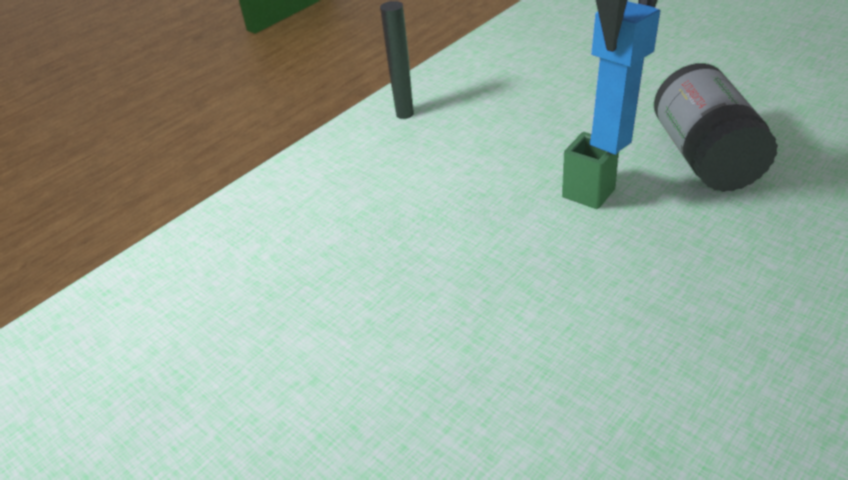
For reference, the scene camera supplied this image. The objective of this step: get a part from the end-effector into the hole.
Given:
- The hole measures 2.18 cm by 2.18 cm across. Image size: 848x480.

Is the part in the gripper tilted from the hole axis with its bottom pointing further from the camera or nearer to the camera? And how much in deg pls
Nearer, 5°
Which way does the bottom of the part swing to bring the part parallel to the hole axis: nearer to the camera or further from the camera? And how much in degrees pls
Further, 5°
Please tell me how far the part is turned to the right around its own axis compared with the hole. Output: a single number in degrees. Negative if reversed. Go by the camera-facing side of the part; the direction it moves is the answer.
-8
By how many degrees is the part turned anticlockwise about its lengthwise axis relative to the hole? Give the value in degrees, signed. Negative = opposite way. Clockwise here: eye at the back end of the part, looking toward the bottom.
-8
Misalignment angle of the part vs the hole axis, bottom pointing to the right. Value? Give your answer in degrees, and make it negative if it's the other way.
-2
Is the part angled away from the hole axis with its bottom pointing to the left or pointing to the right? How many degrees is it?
Left, 2°
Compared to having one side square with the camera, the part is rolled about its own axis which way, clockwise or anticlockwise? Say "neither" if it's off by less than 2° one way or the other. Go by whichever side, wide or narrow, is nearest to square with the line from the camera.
Clockwise
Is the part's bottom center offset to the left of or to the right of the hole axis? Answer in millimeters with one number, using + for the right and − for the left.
+13.4
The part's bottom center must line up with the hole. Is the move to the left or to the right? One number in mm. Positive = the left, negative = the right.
+13.4
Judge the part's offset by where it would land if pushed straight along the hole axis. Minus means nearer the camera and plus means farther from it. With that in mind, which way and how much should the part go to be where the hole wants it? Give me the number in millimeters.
+7.1 mm
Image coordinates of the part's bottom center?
(611, 143)
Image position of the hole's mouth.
(592, 147)
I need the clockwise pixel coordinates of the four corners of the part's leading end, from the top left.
(590, 144), (606, 133), (631, 142), (615, 154)
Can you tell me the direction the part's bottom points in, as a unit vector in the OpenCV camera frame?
[0.04, 0.79, 0.61]
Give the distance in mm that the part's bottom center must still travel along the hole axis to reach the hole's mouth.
9.1 mm
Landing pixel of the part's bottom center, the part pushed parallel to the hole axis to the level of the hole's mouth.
(610, 153)
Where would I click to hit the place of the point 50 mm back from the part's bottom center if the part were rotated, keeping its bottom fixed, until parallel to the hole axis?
(616, 82)
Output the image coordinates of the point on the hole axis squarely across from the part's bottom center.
(592, 137)
